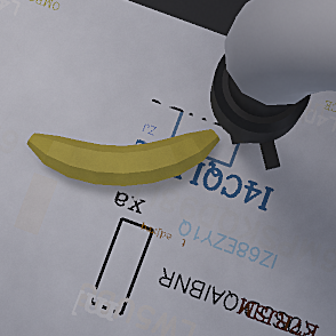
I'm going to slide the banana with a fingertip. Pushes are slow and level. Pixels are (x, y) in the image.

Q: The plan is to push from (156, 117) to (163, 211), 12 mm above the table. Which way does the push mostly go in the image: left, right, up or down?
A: down

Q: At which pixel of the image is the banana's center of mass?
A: (123, 158)

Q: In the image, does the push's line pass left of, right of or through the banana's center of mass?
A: Right of it

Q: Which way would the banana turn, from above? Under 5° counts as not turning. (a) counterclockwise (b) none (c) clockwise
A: c
